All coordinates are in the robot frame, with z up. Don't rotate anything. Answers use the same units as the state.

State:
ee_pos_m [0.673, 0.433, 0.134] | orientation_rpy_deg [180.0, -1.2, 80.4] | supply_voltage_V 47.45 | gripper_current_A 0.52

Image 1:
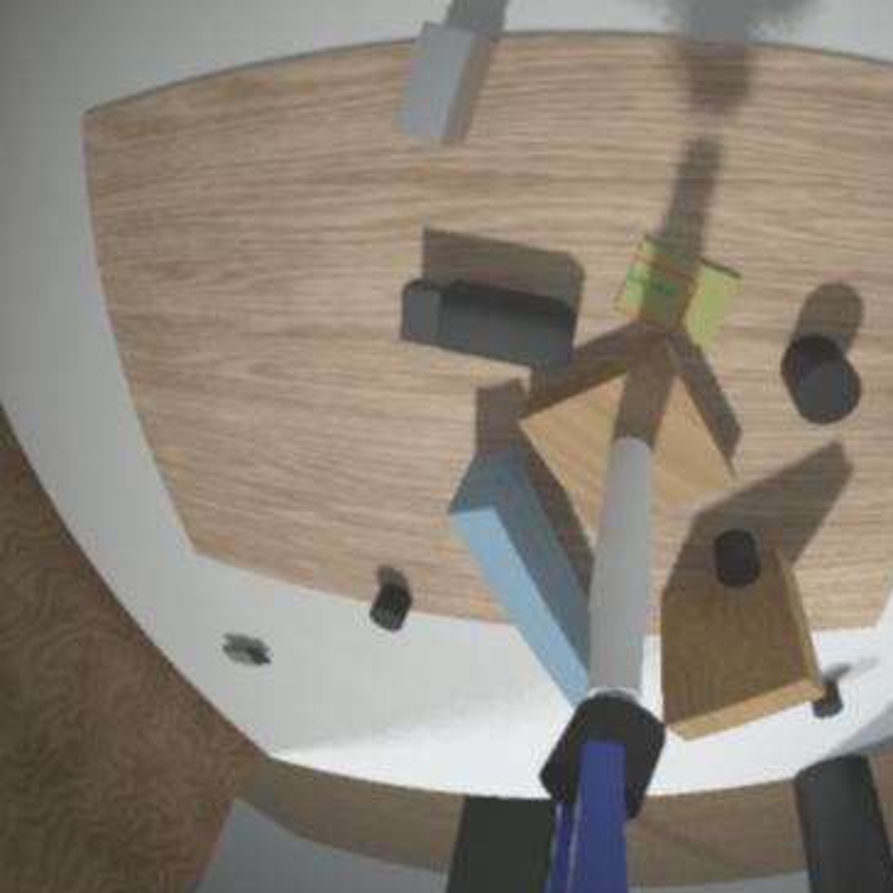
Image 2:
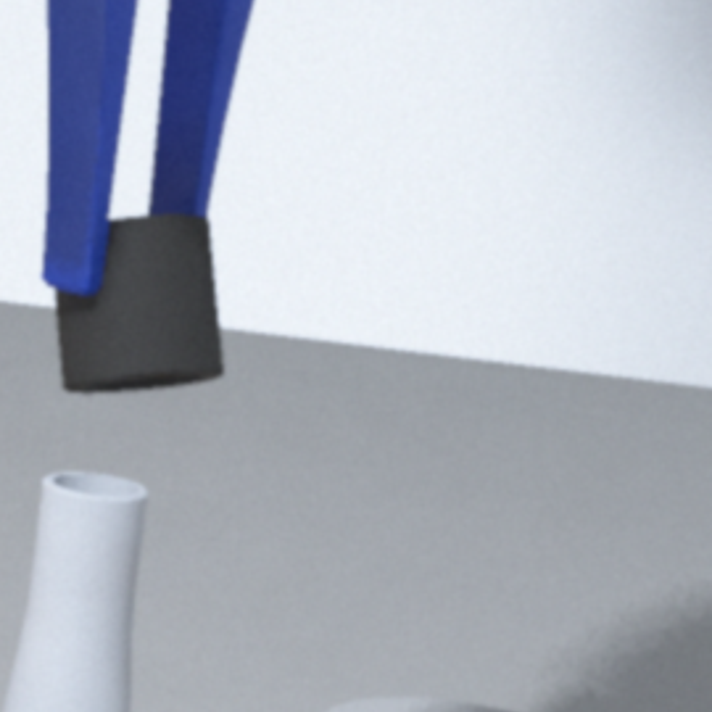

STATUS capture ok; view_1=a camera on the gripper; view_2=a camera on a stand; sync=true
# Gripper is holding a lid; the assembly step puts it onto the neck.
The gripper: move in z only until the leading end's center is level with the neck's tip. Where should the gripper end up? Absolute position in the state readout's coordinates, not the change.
[0.673, 0.433, 0.124]
